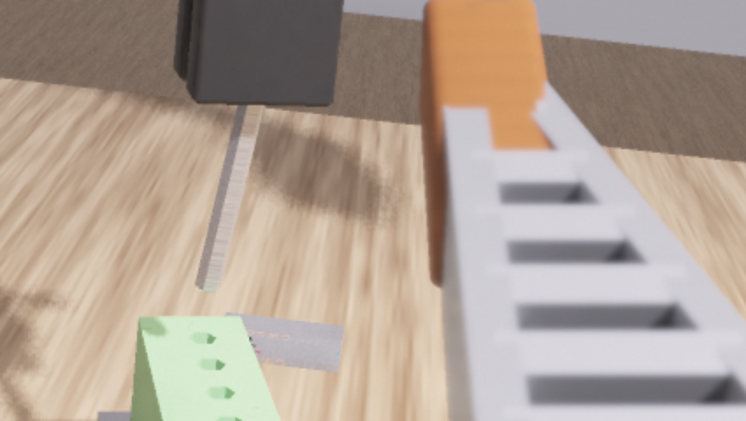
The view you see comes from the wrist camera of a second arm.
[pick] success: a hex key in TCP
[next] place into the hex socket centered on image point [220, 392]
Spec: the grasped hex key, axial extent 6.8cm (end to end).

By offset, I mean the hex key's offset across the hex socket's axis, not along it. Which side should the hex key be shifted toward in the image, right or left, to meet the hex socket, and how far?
Right, 4.0 mm

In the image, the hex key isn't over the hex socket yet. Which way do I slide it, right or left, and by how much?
Right, 4.0 mm

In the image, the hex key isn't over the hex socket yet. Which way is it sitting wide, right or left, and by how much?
Left, 4.0 mm

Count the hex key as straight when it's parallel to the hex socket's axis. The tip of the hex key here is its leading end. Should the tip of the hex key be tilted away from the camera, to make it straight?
No

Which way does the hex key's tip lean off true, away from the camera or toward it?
Away

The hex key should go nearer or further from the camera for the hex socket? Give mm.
Nearer, 7.2 mm.

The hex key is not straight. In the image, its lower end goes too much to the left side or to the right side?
left

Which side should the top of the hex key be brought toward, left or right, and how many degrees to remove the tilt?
Left, 8°

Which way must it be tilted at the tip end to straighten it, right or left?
right
